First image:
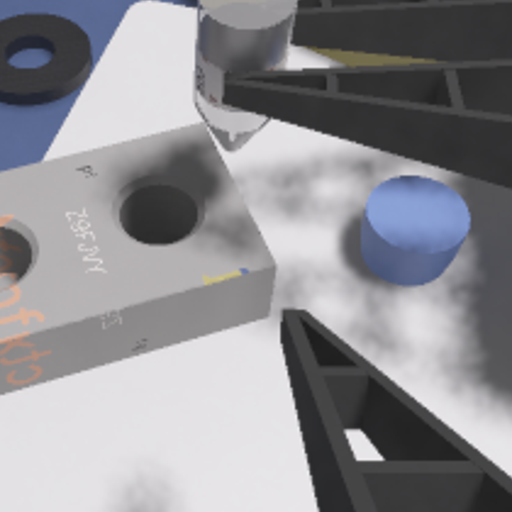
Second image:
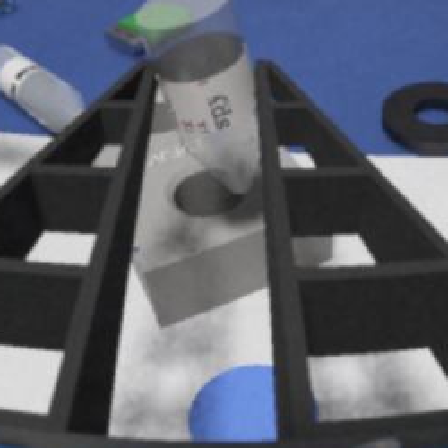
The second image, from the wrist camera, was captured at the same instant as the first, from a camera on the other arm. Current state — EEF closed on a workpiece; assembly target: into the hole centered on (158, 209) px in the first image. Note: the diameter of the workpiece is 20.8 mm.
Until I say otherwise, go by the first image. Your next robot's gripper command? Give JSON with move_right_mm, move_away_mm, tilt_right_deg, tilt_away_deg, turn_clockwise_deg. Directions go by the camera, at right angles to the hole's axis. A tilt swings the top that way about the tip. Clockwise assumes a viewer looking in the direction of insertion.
{"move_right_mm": -19.2, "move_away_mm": -9.9, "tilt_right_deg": -1, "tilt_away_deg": 8, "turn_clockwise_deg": 0}
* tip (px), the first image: [231, 144]
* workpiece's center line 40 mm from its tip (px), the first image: [243, 34]
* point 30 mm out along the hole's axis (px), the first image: [155, 128]
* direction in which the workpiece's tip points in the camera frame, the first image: [0.01, 0.46, 0.89]
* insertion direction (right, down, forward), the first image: [0.02, 0.58, 0.81]
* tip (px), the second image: [241, 186]
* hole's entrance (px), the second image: [208, 187]
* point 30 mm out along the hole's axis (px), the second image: [193, 102]
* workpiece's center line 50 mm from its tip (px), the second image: [185, 13]
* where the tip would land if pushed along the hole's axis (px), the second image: [246, 228]
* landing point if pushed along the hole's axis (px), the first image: [228, 183]
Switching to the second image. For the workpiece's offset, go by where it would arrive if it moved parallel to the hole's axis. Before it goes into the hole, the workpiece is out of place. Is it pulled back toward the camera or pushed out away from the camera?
Pulled back
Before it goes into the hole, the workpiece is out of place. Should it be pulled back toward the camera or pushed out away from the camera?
Pushed out
